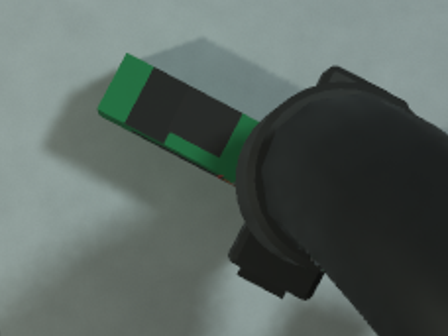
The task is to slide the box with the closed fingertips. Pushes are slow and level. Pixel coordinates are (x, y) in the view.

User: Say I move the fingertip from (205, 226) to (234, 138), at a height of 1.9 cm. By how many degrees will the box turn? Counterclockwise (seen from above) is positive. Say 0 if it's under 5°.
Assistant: 37
